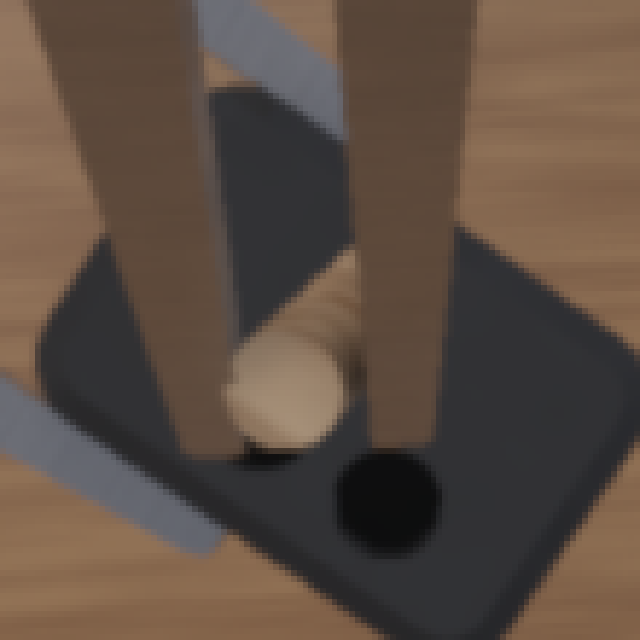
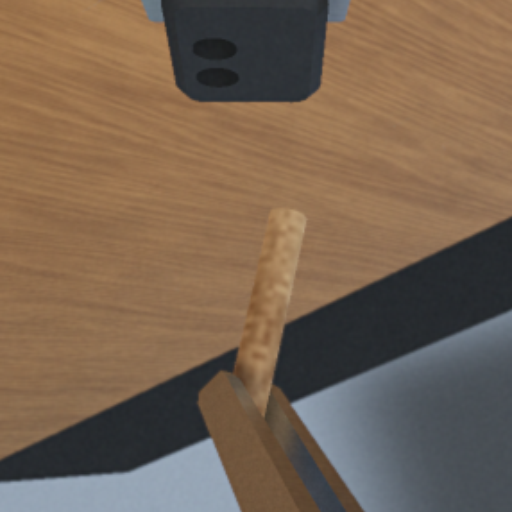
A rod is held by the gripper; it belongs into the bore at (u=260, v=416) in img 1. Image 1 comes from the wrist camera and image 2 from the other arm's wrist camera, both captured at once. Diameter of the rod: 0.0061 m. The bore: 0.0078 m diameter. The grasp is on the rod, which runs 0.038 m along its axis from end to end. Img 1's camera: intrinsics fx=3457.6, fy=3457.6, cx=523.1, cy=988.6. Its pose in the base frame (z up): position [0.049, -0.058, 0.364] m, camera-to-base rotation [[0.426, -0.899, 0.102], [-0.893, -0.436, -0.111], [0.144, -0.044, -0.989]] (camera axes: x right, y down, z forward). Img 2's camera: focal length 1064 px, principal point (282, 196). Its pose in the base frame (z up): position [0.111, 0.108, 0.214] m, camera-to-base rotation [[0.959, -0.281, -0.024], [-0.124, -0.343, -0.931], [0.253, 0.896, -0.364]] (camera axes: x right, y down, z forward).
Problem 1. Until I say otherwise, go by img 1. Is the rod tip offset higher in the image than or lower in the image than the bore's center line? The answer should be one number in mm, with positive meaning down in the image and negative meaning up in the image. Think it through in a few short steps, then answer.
Tip at (388, 282), bore at (260, 416)
Gap along the axis ≈ 29.1 mm
Pushed straight in, it lands at (392, 287)
Its miss has a component of 128.7 px up in the image
Scale that way ≈ 14.5 px/mm
Offset = 128.7 / 14.5 = 8.9 mm
So: -8.9
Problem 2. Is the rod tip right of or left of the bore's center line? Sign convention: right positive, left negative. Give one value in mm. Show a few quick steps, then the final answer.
Tip at (388, 282), bore at (260, 416)
Gap along the axis ≈ 29.1 mm
Pushed straight in, it lands at (392, 287)
Its miss has a component of 133.7 px right
Scale that way ≈ 14.28 px/mm
Offset = 133.7 / 14.28 = 9.4 mm
So: 9.4
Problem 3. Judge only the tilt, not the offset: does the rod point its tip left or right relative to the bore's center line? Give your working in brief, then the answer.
Tip at (388, 282)
30 mm back along its center line: (309, 363)
If it were straight, that would be at (384, 275)
The difference has a component of 76.2 px left
At about 18.76 px/mm, that's 76.2 / 18.76 = 4.1 mm
Its rear end leans asin(4.1 / 30) = 8° that way, so its tip points right
So: Right
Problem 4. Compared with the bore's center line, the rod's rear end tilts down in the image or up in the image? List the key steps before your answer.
Tip at (388, 282)
30 mm back along its center line: (309, 363)
If it were straight, that would be at (384, 275)
The difference has a component of 88.6 px down in the image
At about 19.09 px/mm, that's 88.6 / 19.09 = 4.6 mm
Its rear end leans asin(4.6 / 30) = 9° that way, so its tip points up in the image
So: Down
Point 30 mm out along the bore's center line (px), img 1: (238, 428)
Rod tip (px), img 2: (288, 215)
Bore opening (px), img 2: (214, 49)
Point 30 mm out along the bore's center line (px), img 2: (210, 215)
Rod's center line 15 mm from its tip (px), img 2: (269, 302)
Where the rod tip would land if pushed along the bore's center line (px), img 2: (288, 57)
